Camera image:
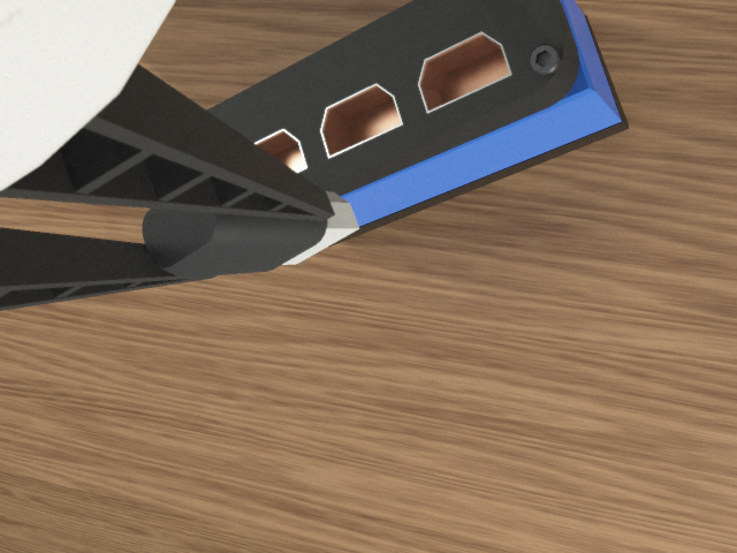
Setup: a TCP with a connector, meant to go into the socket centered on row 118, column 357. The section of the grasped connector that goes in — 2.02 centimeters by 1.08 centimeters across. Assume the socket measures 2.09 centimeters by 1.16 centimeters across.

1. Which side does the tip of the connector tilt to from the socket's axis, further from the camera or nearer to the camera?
Nearer

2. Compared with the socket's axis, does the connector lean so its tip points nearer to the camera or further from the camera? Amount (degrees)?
Nearer, 6°

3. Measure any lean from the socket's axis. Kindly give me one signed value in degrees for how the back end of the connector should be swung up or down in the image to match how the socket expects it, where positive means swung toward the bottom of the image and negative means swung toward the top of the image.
-4°

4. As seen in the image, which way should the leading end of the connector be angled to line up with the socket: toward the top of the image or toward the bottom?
bottom

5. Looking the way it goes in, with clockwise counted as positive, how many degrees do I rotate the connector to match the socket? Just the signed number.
+5

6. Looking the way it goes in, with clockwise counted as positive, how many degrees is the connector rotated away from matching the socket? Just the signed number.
-5

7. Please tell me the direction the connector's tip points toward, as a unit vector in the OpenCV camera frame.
[0.54, -0.06, 0.84]

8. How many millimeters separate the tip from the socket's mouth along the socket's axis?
12.6 mm

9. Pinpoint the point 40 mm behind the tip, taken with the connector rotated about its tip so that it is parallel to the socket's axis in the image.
(214, 217)

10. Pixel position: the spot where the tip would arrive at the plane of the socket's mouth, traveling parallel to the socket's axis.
(344, 227)
